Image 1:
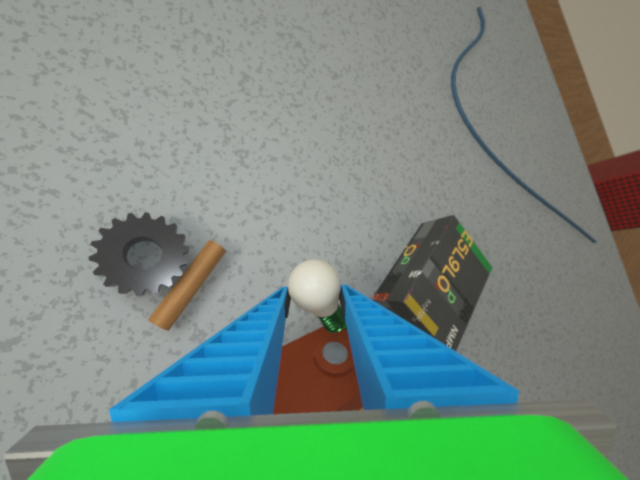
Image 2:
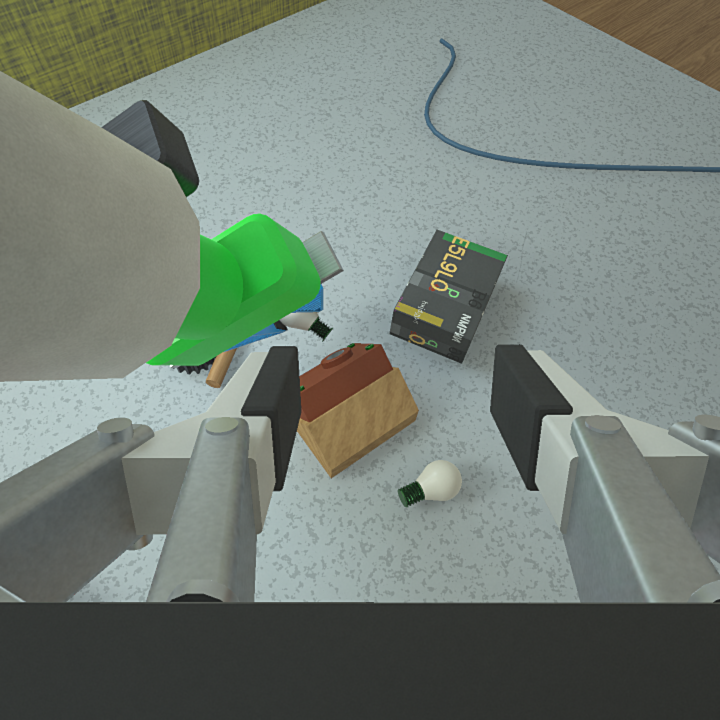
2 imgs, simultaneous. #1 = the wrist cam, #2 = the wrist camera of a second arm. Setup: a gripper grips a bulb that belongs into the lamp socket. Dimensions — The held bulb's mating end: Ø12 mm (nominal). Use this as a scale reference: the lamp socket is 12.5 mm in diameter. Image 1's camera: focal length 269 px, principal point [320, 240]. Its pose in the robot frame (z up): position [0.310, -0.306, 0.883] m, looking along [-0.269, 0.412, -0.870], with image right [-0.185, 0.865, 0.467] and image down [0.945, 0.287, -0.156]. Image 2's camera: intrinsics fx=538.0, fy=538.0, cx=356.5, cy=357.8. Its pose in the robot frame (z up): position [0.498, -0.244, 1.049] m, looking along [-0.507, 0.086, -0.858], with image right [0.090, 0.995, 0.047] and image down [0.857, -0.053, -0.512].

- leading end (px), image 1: [336, 323]
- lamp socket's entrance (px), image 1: [335, 352]
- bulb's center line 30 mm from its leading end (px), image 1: [310, 279]
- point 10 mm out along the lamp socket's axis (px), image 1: [337, 339]
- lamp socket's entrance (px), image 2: [335, 354]
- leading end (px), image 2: [328, 335]
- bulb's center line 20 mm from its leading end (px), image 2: [303, 315]
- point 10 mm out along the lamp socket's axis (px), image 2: [328, 340]
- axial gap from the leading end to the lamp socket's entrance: 11.9 mm
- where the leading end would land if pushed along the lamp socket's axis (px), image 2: [336, 351]
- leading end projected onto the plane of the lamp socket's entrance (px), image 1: [333, 339]
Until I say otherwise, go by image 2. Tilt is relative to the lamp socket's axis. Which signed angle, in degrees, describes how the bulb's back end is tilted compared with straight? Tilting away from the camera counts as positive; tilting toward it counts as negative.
+10°
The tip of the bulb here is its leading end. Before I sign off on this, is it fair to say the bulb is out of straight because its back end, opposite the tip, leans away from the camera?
Yes
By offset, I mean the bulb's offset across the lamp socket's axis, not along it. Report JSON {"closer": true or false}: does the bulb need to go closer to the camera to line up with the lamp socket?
{"closer": true}
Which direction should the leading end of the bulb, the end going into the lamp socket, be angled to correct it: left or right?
left
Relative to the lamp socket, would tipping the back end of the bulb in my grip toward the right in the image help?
Yes
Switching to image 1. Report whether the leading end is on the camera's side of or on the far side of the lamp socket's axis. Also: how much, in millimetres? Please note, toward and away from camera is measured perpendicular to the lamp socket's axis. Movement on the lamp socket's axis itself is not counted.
far side, 7.5 mm
